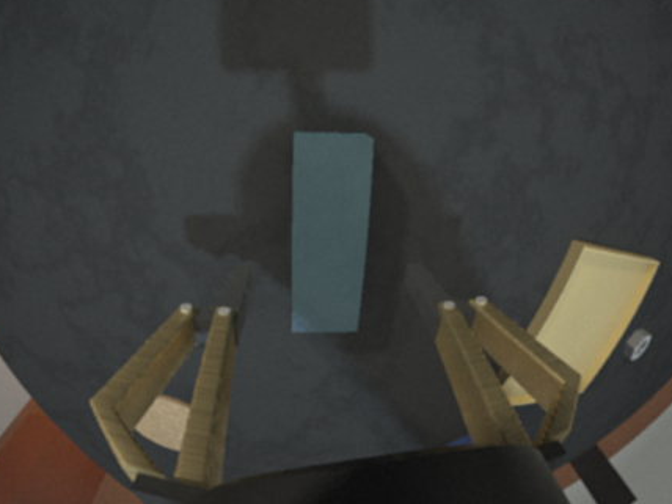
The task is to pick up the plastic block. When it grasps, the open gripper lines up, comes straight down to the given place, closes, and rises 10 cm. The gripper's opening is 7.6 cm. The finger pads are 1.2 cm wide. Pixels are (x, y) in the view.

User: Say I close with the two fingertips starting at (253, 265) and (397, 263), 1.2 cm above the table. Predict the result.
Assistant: It's held firmly, and lifts cleanly.
